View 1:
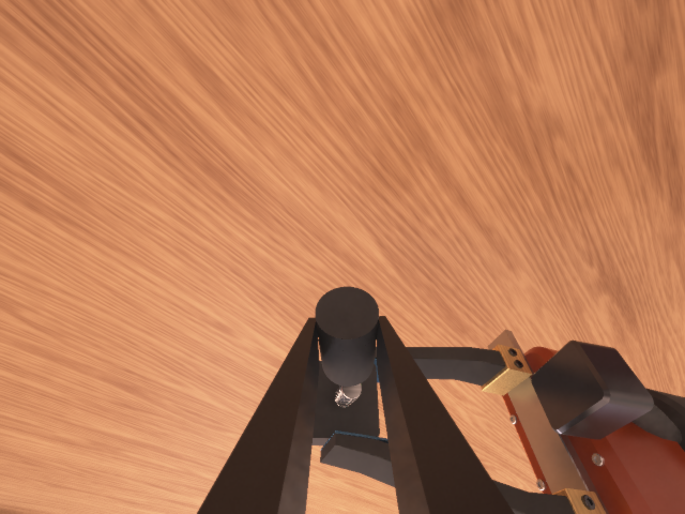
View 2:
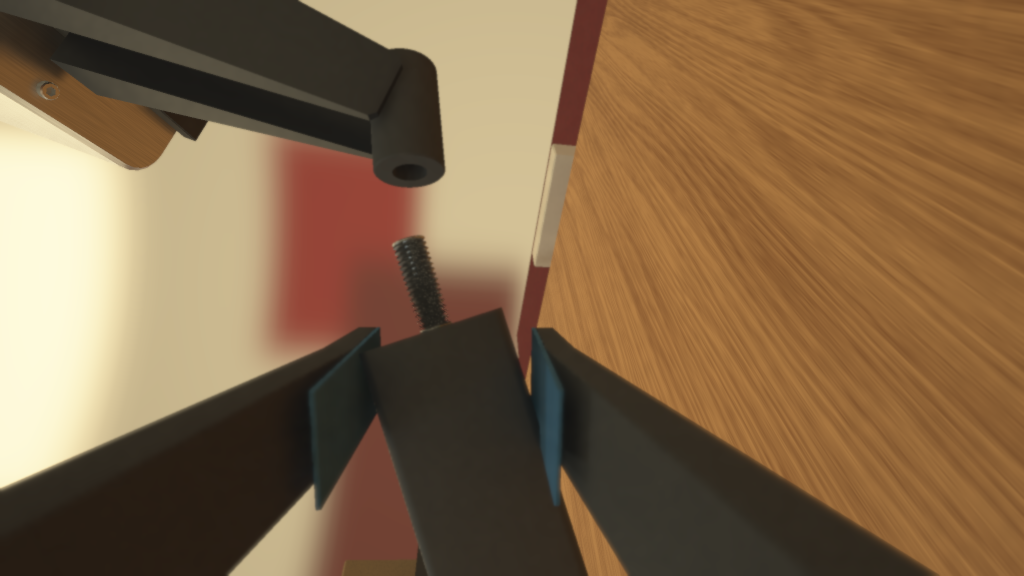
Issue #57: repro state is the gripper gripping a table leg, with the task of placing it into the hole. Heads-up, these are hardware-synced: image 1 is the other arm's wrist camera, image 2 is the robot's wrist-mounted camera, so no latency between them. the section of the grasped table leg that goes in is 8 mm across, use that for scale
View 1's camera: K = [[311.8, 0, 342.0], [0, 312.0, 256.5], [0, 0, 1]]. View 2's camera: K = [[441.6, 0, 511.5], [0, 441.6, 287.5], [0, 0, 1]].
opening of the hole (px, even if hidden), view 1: [347, 361]
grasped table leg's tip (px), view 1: [351, 387]
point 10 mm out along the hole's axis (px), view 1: [348, 374]
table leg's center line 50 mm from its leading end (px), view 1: [336, 407]
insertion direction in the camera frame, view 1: [-0.02, -0.71, -0.70]
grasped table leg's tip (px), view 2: [408, 240]
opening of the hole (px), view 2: [410, 172]
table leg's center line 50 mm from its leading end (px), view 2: [474, 447]
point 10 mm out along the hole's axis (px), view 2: [412, 210]
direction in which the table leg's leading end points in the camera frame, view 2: [-0.31, -0.95, 0.04]
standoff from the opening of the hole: 17.9 mm
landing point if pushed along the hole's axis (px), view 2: [403, 170]
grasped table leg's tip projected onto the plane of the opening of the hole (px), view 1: [351, 364]
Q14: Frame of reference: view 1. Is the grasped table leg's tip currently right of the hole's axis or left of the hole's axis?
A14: right
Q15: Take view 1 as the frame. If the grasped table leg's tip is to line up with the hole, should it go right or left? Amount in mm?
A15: left, 1.3 mm
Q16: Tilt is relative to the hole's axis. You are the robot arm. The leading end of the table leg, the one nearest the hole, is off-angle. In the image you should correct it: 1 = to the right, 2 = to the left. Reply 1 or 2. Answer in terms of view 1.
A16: 2
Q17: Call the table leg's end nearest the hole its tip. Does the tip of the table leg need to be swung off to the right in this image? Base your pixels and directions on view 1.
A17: No.
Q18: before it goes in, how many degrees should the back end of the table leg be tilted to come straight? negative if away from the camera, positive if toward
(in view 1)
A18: +12.3°
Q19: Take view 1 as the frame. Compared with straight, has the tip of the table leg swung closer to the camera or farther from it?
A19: closer
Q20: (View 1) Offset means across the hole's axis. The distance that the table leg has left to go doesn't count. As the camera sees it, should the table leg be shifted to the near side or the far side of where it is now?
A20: the far side
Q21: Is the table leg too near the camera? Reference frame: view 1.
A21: Yes
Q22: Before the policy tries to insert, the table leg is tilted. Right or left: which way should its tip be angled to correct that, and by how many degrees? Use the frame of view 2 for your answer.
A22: Right, 13.4 degrees
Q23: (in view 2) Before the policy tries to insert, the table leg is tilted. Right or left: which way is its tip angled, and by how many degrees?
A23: Left, 13.4 degrees
